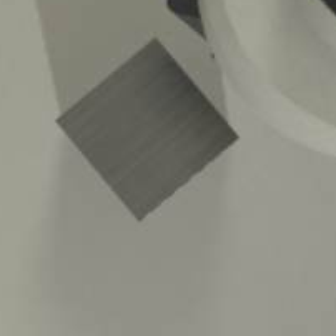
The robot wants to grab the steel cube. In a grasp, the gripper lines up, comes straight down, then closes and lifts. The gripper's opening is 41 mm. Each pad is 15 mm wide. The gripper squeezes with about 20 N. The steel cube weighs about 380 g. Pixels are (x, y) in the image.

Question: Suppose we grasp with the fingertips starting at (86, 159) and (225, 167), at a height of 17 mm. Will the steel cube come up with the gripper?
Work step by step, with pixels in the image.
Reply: Way in: a finger hits the steel cube at (239, 137).
Answer: No.
